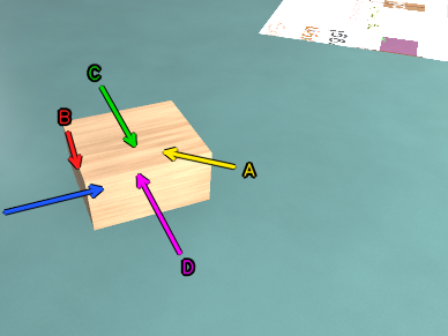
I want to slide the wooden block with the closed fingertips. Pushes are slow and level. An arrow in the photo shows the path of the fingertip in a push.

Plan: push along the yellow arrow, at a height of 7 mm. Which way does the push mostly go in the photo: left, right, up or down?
left

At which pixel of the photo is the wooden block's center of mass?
(135, 160)

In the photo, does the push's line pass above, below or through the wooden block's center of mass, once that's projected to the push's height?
Above it

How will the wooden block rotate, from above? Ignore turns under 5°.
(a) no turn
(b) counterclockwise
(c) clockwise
b
